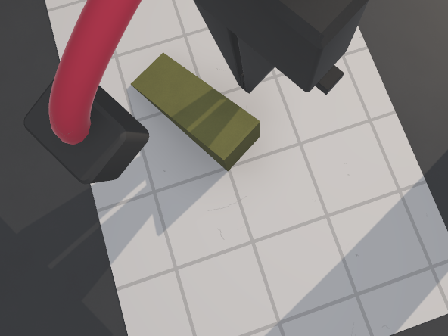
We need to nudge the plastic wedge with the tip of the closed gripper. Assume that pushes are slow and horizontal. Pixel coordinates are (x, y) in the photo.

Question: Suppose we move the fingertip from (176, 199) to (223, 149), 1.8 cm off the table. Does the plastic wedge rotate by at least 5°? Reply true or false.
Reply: true
